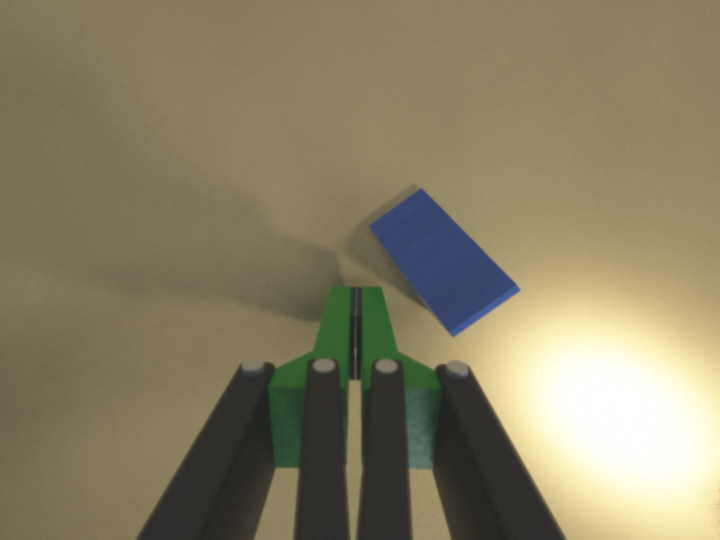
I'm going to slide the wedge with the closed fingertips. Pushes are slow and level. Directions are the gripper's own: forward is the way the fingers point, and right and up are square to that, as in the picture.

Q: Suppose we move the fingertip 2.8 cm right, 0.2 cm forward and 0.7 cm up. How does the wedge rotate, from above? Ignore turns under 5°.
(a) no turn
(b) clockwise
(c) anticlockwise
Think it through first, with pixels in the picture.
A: The push goes from (355, 317) to (440, 297).
In the picture, it goes mostly right.
The center of mass is at (440, 266).
The push's line passes below the center of mass.
Pushing right, below the center of mass, turns it counterclockwise.
Answer: c
